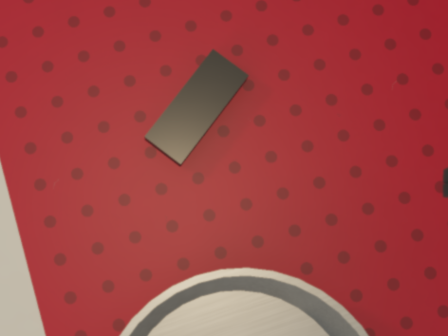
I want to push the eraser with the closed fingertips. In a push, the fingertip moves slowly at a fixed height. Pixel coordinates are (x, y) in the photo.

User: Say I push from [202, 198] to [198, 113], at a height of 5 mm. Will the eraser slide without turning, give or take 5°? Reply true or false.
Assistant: false
